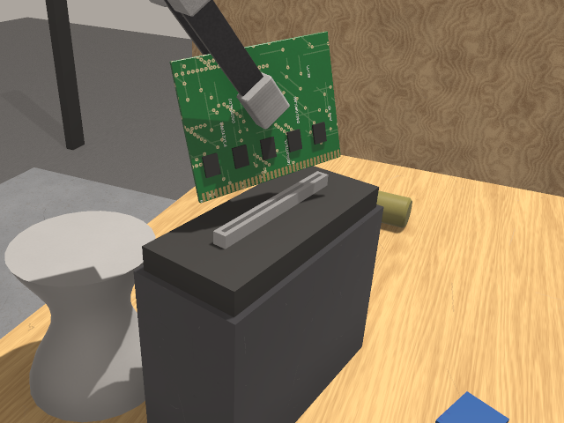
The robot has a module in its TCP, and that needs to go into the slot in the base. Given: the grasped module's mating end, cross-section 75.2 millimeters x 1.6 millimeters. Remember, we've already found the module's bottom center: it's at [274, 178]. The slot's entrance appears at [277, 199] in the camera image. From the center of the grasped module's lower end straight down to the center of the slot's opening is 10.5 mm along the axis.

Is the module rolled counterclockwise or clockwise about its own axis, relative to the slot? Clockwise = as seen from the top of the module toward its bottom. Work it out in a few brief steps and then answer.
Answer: Across its bottom, its midline runs from [203, 201] to [337, 157]
Matched to the slot, that would run from [222, 207] to [317, 154]
So it's rolled about 21° clockwise
Answer: clockwise
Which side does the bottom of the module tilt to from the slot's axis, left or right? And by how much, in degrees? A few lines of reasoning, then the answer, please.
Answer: Bottom at [274, 178]
50 mm back along its center line: [257, 65]
If it were straight, that would be at [280, 66]
The difference has a component of 23.0 px left
At about 2.42 px/mm, that's 23.0 / 2.42 = 9.5 mm
Its top leans asin(9.5 / 50) = 11° that way, so its bottom points right
Answer: right, 11 degrees
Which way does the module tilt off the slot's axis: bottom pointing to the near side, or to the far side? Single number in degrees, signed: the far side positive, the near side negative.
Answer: -7
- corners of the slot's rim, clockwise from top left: [222, 229], [317, 174], [321, 175], [226, 231]
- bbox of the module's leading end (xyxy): [202, 157, 338, 202]
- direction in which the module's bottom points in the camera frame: [0.14, 0.92, 0.36]
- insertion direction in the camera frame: [-0.05, 0.88, 0.47]
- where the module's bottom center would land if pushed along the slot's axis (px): [273, 199]
